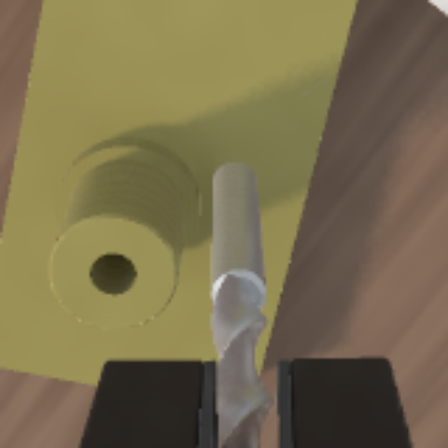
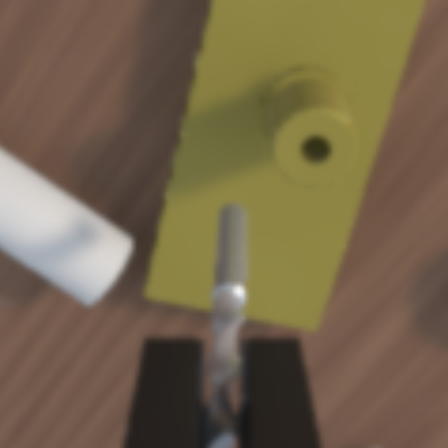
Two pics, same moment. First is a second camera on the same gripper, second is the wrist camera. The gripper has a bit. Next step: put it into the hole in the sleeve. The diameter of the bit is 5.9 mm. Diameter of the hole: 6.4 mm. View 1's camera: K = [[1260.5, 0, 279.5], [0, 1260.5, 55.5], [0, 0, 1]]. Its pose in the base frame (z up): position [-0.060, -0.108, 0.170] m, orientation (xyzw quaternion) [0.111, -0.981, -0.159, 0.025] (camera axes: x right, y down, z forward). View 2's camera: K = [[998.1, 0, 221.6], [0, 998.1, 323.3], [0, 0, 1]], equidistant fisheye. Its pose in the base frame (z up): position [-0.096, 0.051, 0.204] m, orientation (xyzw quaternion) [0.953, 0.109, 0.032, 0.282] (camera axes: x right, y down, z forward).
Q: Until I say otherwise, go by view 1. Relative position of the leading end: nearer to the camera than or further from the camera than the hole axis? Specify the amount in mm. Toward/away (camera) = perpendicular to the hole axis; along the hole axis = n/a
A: Nearer, 17 mm
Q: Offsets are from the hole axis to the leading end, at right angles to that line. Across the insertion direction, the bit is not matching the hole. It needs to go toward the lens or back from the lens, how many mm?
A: Back from the lens, 17 mm.
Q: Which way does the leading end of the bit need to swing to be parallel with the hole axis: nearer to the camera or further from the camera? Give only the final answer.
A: Nearer
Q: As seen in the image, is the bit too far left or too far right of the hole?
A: Too far right
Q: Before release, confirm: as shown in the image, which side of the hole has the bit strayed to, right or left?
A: Right
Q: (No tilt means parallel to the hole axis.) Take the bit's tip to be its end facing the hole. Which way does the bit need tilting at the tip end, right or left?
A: Right
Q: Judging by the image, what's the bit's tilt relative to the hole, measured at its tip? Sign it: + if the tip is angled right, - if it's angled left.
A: -1.6°
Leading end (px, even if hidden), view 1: (235, 180)
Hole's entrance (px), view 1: (113, 274)
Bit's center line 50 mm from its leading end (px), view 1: (242, 383)
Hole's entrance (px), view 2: (315, 149)
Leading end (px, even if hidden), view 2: (233, 214)
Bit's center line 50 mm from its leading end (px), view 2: (225, 356)
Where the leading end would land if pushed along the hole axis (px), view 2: (233, 211)
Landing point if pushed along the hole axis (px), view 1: (235, 176)
